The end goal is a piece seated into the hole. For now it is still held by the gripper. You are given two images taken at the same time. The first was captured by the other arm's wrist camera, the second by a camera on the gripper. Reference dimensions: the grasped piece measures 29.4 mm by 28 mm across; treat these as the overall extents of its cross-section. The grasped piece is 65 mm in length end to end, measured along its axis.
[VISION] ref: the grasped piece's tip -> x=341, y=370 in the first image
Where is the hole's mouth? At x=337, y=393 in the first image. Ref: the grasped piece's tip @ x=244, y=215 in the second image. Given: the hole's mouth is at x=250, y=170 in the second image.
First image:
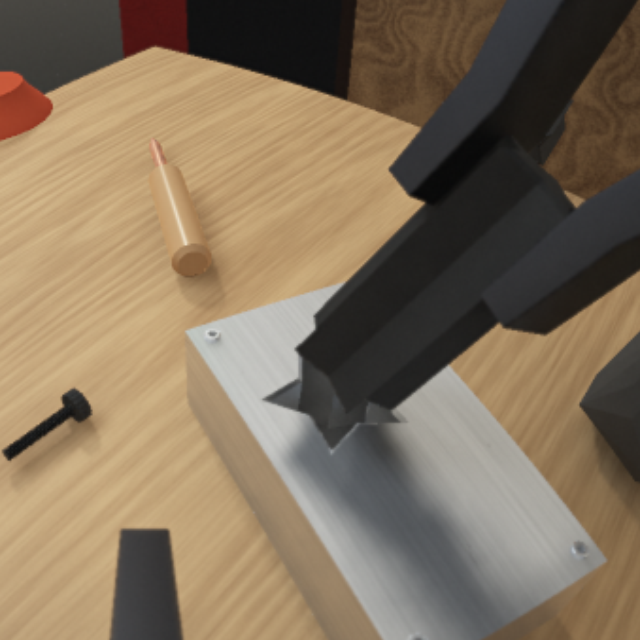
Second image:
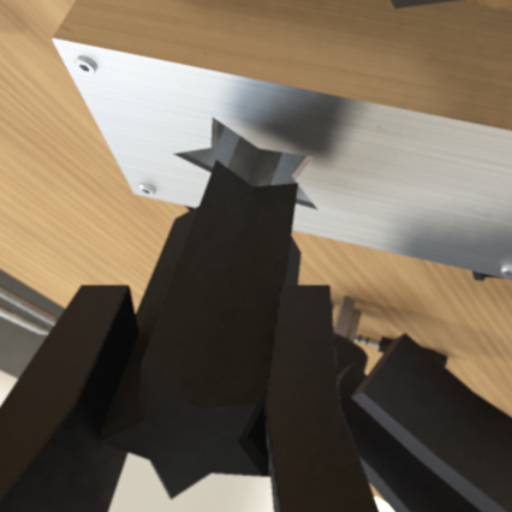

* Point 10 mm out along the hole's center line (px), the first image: x=343, y=364
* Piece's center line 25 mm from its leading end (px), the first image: x=415, y=303
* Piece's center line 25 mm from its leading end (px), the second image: x=228, y=281
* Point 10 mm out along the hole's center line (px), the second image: x=236, y=207
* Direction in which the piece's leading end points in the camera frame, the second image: [0.00, -0.52, 0.85]
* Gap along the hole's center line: 11 mm
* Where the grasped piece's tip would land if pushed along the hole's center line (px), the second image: x=259, y=176
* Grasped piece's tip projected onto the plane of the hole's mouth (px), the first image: x=335, y=400
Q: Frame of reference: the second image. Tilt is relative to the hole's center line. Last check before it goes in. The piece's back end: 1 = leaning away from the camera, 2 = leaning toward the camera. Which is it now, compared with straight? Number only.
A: 2
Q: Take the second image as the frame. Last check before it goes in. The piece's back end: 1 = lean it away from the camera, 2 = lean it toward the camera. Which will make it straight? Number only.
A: 1
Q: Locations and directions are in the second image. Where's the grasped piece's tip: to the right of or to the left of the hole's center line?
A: Right
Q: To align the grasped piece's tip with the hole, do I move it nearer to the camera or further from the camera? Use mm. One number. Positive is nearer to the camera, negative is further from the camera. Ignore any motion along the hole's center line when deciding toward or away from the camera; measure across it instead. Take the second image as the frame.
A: 1
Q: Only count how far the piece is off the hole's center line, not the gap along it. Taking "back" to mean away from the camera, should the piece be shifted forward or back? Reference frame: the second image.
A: forward
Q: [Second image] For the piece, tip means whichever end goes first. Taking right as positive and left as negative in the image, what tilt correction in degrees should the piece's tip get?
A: 3.3°
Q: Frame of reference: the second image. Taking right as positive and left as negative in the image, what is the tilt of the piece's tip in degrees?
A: -3.3°
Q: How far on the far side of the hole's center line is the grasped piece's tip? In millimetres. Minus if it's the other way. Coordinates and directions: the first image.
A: -3
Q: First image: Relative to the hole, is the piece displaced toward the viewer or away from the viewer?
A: Toward the viewer
